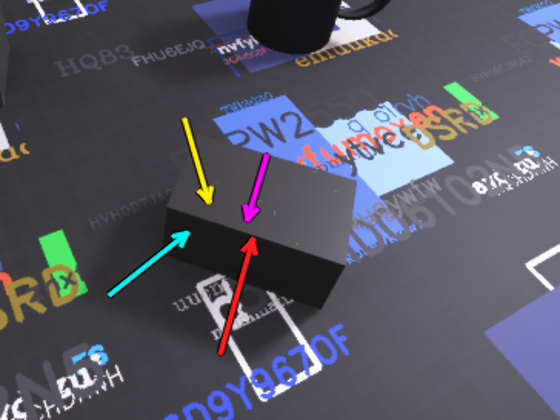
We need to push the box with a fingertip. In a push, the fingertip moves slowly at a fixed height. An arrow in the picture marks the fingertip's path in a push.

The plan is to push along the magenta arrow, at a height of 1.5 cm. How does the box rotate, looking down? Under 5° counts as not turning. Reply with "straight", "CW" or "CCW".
CCW
